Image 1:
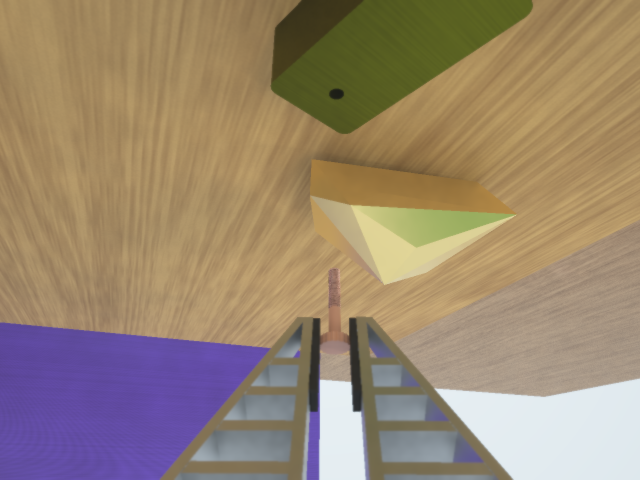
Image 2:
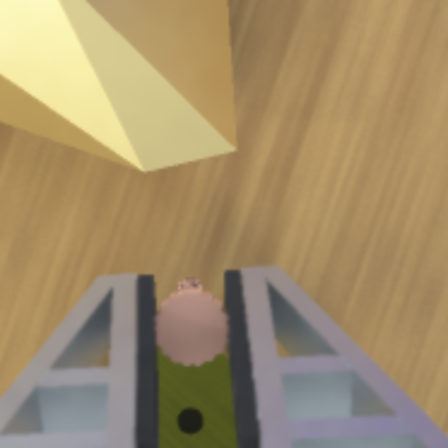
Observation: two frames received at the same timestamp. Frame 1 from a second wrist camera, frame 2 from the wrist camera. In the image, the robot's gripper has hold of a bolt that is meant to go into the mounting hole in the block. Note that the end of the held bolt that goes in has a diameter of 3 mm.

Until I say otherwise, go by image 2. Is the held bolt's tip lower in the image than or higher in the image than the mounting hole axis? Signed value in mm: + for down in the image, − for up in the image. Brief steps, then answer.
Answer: Tip at (189, 290), mounting hole at (190, 421)
Gap along the axis ≈ 42.6 mm
Pushed straight in, it lands at (190, 301)
Its miss has a component of 119.2 px up in the image
Scale that way ≈ 6.68 px/mm
Offset = 119.2 / 6.68 = 17.8 mm
Answer: -17.8
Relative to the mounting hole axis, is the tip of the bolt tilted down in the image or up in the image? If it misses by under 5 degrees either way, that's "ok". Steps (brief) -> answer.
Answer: Tip at (189, 290)
20 mm back along its center line: (191, 326)
If it were straight, that would be at (189, 281)
The difference has a component of 44.7 px down in the image
At about 10.46 px/mm, that's 44.7 / 10.46 = 4.3 mm
Its back end leans asin(4.3 / 20) = 12° that way, so its tip points up in the image
Answer: up
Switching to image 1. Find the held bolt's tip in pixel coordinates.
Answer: (334, 270)
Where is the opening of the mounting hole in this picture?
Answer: (336, 94)
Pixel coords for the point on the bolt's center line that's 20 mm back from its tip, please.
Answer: (334, 341)
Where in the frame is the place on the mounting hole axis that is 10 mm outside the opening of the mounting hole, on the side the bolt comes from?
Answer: (336, 124)
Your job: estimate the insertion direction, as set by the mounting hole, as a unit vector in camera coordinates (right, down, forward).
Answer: [0.01, -0.89, 0.45]
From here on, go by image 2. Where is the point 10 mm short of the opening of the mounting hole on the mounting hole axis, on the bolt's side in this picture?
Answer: (190, 426)
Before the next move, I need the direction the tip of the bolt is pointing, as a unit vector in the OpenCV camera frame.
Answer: [0.00, -0.22, 0.98]
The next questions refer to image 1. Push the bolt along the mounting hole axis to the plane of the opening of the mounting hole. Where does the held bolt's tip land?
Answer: (333, 137)
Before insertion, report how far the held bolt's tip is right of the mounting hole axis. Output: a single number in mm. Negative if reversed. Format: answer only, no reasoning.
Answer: -1.0
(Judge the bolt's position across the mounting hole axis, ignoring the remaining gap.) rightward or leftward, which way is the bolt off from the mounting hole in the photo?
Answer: leftward
